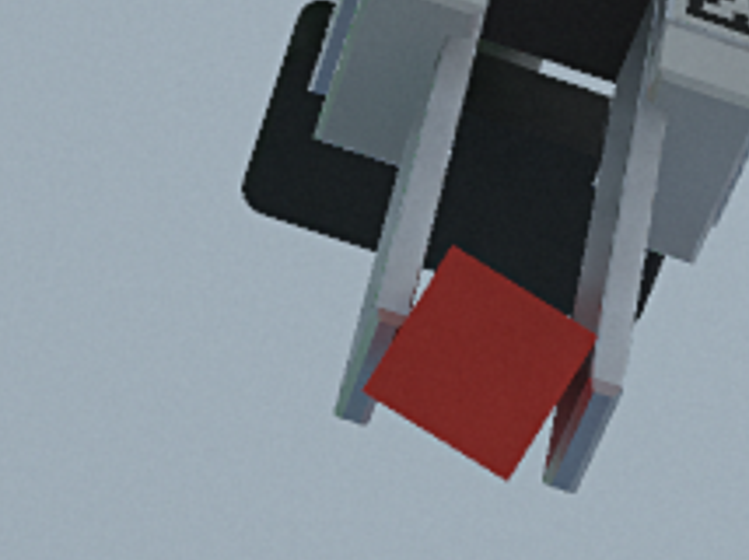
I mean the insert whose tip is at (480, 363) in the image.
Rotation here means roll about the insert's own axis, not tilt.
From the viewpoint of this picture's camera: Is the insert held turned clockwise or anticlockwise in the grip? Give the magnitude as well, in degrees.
clockwise, 13.8°
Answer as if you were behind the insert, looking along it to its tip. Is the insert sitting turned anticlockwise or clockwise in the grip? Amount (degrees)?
anticlockwise, 13.8°
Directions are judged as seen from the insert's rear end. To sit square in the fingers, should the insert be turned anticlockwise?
no
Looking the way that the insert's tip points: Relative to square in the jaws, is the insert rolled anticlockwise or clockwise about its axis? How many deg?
anticlockwise, 13.8°
